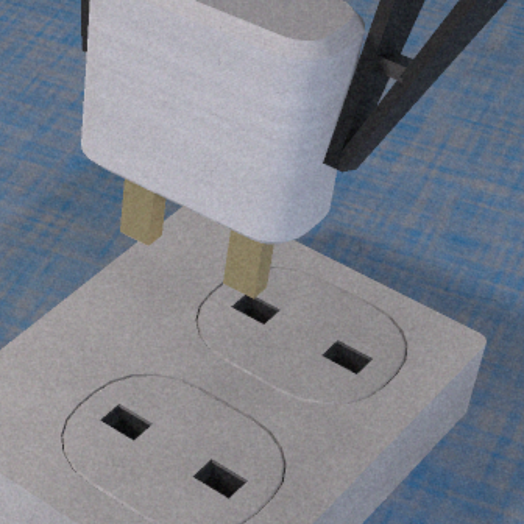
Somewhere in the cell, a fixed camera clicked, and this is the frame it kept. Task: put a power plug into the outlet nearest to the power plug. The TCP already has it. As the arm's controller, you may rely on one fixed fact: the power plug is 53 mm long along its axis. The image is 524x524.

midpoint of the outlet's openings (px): (172, 449)
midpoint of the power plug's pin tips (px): (191, 261)
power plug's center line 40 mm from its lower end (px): (216, 61)
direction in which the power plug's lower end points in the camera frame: [-0.01, 0.74, 0.67]
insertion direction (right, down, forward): [0.02, 0.71, 0.70]
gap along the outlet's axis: 40 mm
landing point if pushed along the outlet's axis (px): (175, 418)
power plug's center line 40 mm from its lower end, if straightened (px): (211, 66)
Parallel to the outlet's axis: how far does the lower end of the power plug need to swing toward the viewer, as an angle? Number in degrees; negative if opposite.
-2.4
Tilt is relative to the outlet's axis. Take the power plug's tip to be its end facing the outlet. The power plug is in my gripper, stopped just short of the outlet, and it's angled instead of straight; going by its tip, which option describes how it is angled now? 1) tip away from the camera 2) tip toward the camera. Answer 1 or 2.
2
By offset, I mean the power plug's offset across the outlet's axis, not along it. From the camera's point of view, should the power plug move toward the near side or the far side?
Toward the near side.
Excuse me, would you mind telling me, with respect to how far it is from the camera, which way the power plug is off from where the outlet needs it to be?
Too far from the camera
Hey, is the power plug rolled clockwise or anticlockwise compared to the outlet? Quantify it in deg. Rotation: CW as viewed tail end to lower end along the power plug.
anticlockwise, 1.3°
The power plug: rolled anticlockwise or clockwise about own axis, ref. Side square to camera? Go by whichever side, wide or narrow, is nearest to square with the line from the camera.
clockwise
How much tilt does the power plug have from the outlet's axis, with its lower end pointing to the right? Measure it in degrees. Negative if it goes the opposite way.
-1.1
